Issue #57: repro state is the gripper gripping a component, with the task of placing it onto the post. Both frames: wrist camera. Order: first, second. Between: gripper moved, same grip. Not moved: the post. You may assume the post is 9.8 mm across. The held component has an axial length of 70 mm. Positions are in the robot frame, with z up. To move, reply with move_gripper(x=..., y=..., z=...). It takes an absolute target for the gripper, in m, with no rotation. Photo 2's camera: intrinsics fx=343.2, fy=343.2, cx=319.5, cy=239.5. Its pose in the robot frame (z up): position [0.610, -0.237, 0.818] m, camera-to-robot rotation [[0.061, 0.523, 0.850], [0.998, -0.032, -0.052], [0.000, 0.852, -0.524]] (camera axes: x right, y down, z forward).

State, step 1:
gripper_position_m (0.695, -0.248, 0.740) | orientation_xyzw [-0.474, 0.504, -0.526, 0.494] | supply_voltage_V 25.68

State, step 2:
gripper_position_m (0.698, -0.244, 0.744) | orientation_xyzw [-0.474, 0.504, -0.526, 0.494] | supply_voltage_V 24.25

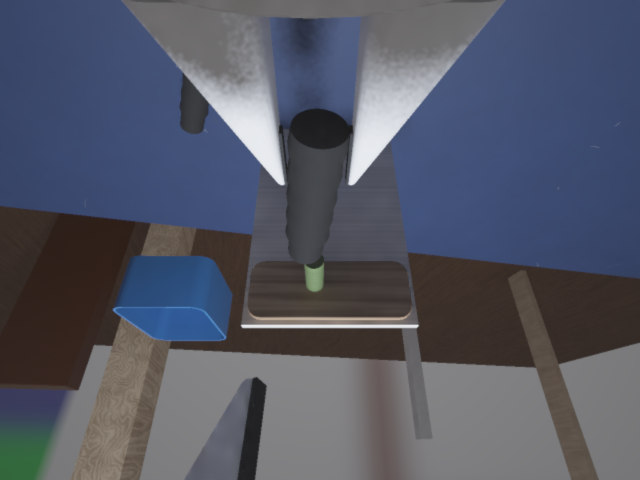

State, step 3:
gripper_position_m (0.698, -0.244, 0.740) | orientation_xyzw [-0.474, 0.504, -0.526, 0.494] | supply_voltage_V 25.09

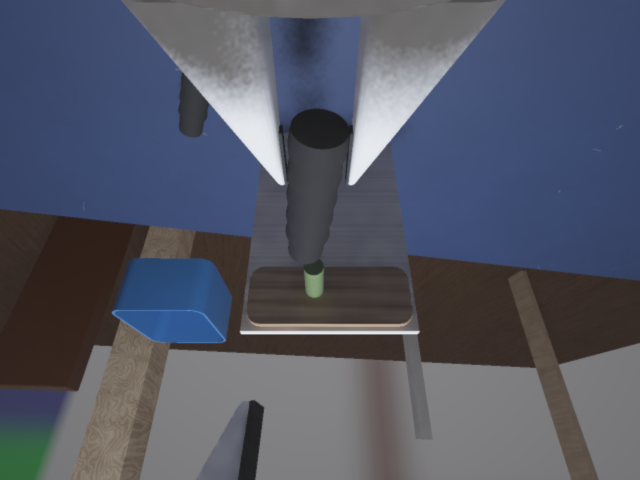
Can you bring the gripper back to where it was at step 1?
move_gripper(x=0.695, y=-0.248, z=0.740)
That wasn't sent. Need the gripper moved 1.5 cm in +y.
move_gripper(x=0.698, y=-0.229, z=0.740)
